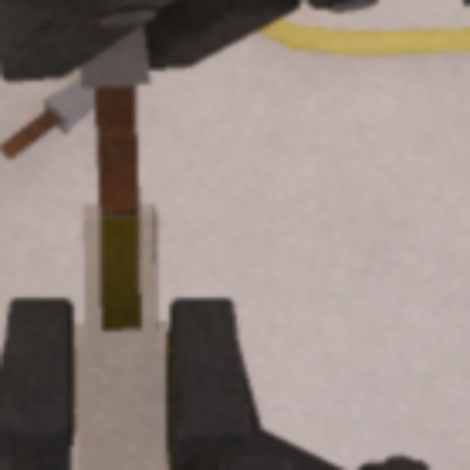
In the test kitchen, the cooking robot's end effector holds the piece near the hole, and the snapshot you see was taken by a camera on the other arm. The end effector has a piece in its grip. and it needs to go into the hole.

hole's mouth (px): (119, 211)
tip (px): (119, 209)
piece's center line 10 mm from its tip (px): (115, 119)
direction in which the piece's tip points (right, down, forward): [0.03, 0.95, 0.30]
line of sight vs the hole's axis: 74 degrees
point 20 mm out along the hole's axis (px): (117, 36)
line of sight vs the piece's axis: 72 degrees
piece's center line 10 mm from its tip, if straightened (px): (118, 118)
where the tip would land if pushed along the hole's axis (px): (119, 229)

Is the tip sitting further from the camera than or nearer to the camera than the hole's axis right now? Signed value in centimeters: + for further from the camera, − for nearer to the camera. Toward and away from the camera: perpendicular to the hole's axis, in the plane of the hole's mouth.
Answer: -0.71

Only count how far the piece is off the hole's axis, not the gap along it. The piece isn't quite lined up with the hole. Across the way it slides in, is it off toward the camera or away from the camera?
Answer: toward

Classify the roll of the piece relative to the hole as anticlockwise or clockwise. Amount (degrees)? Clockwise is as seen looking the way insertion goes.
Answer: Can't tell exactly from this view: probably between 8 degrees clockwise and 31 degrees anticlockwise. I'd look again from closer, or from another side.

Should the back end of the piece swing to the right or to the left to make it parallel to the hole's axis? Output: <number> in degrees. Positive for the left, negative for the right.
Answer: -1
